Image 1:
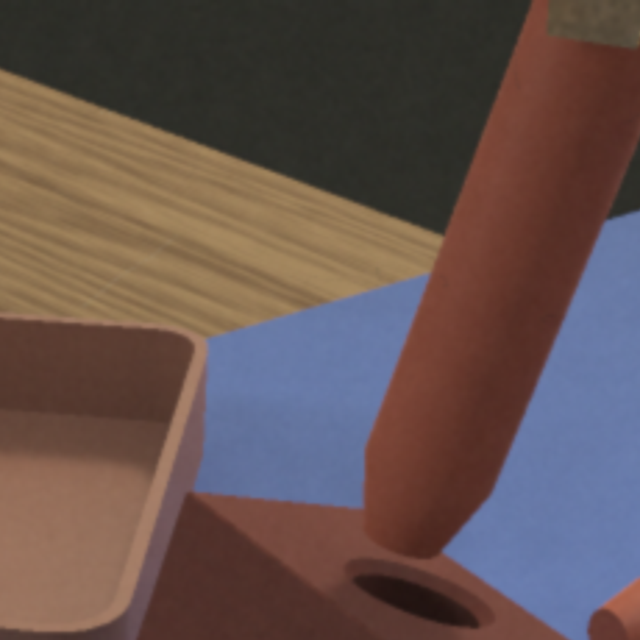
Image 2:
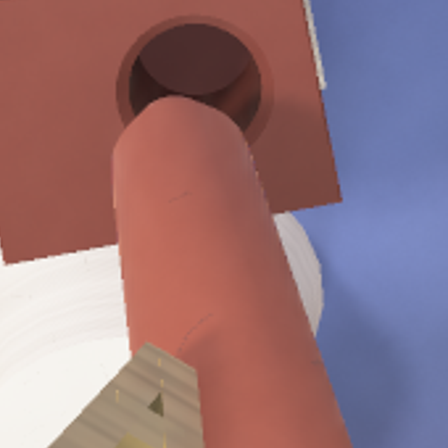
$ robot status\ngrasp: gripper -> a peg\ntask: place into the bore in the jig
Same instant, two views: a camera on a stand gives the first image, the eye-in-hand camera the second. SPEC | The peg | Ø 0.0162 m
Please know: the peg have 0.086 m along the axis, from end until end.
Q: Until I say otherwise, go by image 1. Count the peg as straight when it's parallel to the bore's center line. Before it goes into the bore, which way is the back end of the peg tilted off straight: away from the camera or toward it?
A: The back end is tilted 7° toward the camera.
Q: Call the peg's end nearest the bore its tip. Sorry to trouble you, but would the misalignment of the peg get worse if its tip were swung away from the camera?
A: Yes
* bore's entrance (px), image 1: (419, 592)
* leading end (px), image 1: (401, 538)
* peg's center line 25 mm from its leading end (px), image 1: (474, 354)
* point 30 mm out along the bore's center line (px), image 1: (508, 364)
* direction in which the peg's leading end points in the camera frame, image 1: [-0.25, 0.84, 0.49]
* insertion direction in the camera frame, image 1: [-0.27, 0.88, 0.38]
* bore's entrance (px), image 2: (195, 92)
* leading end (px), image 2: (173, 135)
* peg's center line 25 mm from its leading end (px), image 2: (195, 230)
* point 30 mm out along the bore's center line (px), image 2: (195, 182)
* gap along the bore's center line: 6 mm
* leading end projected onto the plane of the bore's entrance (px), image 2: (174, 120)
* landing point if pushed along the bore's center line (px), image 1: (385, 579)
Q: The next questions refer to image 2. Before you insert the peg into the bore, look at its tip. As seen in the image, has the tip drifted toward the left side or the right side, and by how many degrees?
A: The left side, 6 degrees
